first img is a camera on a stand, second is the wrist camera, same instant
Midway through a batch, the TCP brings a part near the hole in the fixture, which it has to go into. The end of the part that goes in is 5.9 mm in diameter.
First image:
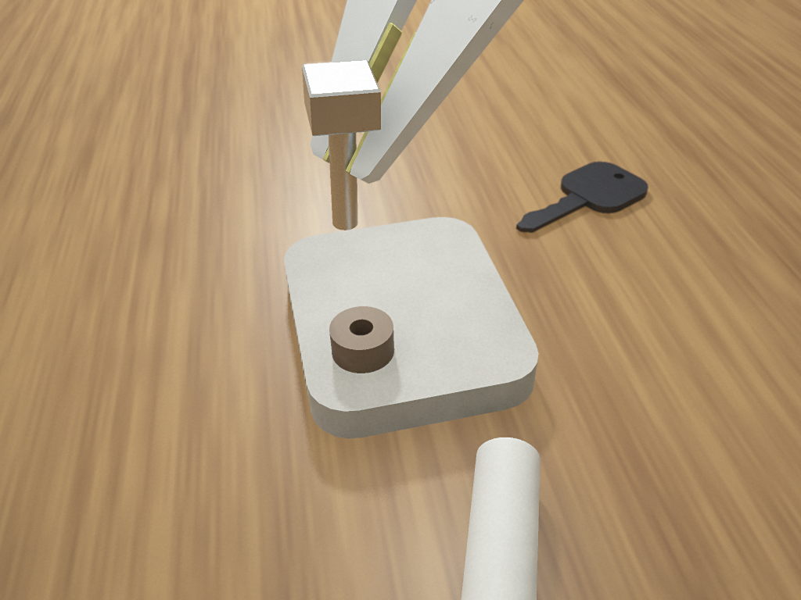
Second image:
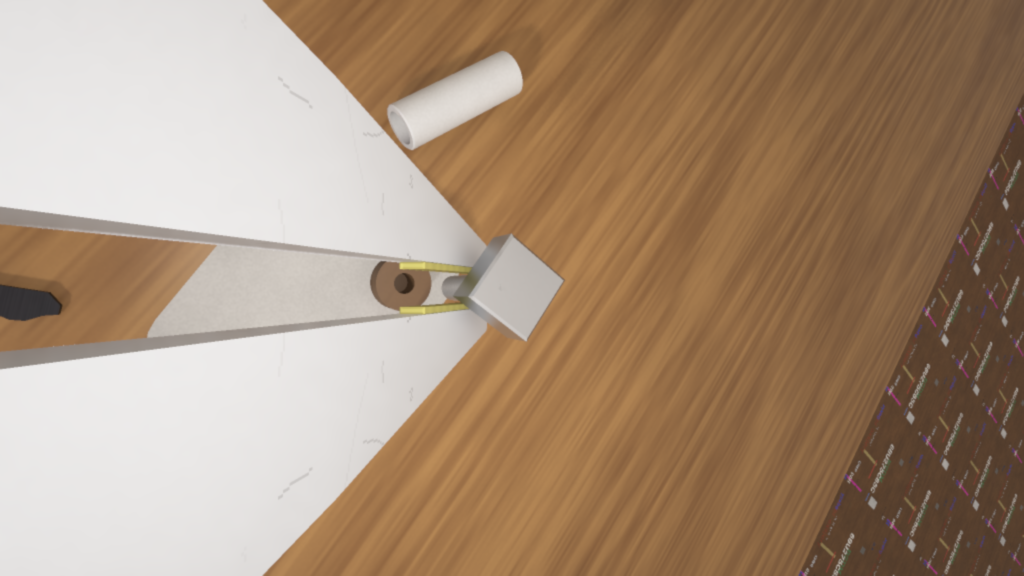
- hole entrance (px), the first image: (361, 327)
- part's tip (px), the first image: (345, 222)
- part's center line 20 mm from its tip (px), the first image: (342, 147)
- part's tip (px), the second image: (453, 288)
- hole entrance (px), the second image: (404, 283)
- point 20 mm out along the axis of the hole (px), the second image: (423, 286)
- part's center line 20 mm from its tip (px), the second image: (485, 288)
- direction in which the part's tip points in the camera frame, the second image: [-0.44, 0.00, 0.90]
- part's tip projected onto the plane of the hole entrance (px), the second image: (413, 282)
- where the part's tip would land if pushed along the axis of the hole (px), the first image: (354, 333)
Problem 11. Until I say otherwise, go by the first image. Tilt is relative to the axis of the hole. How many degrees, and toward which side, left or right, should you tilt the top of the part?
2.3 degrees, left
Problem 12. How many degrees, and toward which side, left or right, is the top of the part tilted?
2.3 degrees, right
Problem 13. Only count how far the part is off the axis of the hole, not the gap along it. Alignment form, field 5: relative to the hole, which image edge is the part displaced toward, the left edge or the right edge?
Left edge
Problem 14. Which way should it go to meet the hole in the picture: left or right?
Right
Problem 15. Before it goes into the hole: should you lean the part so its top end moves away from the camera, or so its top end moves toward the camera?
away
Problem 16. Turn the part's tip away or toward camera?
toward
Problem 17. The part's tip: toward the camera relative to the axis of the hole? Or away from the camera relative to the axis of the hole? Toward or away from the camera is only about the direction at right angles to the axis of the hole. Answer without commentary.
toward
